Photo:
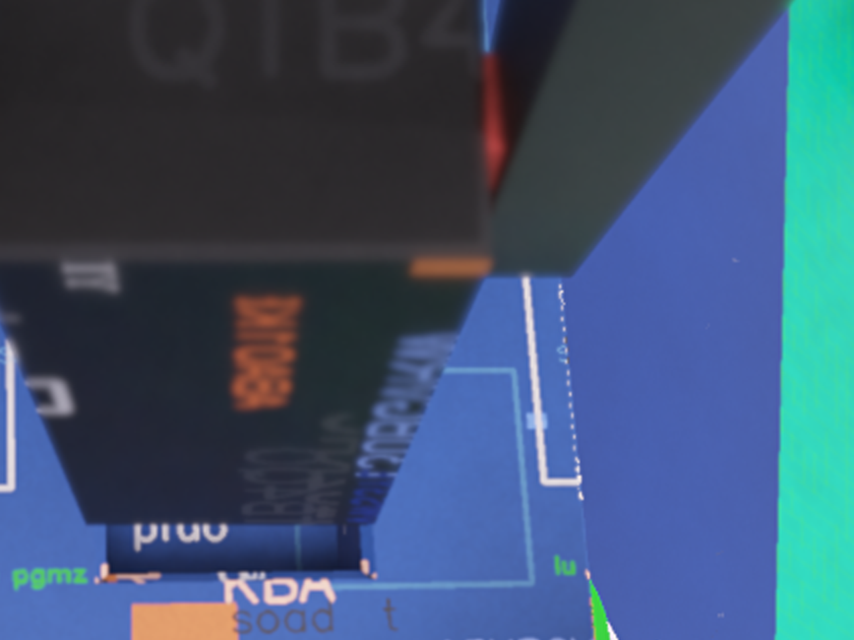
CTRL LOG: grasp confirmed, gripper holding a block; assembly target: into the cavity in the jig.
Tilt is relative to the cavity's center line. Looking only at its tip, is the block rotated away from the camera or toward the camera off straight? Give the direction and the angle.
Away from the camera, 4°
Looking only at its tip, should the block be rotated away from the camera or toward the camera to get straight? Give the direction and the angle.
Toward the camera, 4°
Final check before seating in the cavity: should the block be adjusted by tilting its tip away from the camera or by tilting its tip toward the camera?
It should be adjusted by tilting its tip 4° toward the camera.
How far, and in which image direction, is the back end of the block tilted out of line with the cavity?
4° to the left
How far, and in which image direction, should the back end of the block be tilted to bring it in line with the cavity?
4° to the right
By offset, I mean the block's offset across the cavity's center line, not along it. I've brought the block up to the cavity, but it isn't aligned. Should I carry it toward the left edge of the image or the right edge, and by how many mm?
The right edge, 2 mm
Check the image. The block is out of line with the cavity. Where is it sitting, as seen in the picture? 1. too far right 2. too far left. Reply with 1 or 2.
2
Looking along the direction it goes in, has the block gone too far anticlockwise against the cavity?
No
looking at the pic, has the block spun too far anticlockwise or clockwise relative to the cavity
clockwise
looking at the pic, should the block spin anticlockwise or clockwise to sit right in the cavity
anticlockwise
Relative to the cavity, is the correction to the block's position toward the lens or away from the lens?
Away from the lens
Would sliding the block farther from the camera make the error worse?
No
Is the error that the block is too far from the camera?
No
